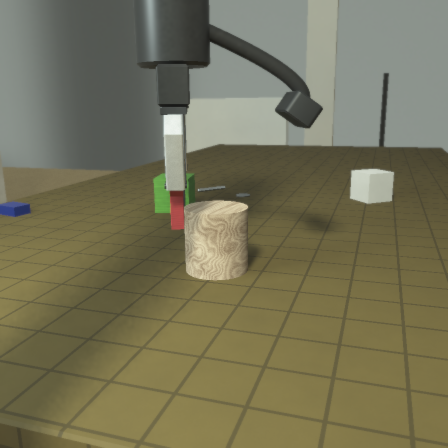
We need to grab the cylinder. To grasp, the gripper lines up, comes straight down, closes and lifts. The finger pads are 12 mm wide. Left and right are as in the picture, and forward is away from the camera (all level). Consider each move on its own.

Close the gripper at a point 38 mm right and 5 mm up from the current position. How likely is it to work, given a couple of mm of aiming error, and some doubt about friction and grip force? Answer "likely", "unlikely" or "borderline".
likely

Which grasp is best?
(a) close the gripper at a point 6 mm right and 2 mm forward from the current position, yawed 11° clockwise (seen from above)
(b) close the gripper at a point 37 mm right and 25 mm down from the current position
(b)

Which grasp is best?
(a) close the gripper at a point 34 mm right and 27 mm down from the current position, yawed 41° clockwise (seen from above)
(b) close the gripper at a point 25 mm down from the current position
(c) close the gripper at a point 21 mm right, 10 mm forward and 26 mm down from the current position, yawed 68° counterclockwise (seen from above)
(a)

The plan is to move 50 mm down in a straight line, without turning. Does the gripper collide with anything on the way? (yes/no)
no

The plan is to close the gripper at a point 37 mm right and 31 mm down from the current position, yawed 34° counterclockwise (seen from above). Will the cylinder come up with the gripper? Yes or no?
Yes

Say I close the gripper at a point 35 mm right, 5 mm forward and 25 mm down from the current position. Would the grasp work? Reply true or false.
true

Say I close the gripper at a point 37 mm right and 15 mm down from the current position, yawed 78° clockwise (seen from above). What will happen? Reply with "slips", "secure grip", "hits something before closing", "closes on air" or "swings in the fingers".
secure grip

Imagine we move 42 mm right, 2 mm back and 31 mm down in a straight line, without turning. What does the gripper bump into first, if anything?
Nothing

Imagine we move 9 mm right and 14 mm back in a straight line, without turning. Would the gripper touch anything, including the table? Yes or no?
No
